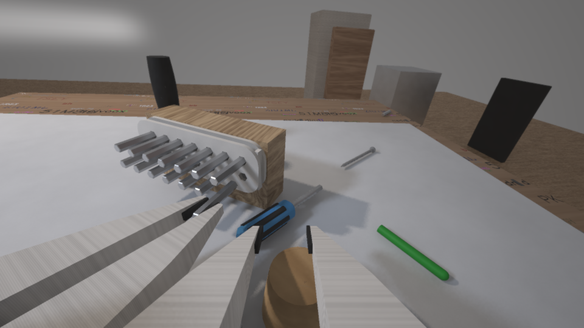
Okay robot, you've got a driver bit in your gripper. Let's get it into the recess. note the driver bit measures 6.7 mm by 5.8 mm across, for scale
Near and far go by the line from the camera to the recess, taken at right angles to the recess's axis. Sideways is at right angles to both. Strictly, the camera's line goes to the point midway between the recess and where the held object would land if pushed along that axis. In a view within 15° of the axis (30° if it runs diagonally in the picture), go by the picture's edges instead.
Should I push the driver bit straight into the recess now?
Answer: Not yet. Tilt the driver bit's tail end 2.9° away from the camera, pivoting on its tip. Twist it 3.8° clockwise, as seen from its tail end. Then guide it straight in.
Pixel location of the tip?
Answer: [234, 184]
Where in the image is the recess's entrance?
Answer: [242, 176]
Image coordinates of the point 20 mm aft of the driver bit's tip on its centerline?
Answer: [215, 200]
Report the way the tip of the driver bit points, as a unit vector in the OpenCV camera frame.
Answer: [0.35, -0.44, 0.83]
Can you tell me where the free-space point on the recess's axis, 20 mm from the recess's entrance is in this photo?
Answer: [225, 191]
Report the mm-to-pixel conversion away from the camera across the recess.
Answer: 0.9
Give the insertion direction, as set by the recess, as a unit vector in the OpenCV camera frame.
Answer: [0.40, -0.44, 0.80]
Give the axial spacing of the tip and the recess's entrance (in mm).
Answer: 10.7
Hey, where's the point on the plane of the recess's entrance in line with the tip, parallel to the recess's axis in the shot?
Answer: [242, 176]
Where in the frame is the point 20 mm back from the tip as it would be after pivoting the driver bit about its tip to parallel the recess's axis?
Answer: [214, 200]
